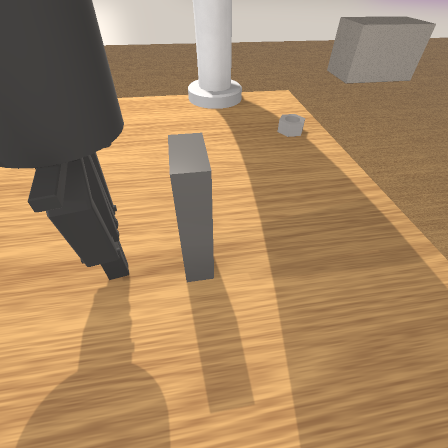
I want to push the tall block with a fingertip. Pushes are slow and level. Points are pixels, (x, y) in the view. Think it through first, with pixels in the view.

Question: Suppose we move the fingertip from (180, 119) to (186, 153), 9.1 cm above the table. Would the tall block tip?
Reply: Center of mass: (193, 214)
The push is 9.1 cm up, and the edge of the base is 2.1 cm past the center of mass.
Tipping takes table friction over about 0.2, and most tables have more.
Answer: Yes.
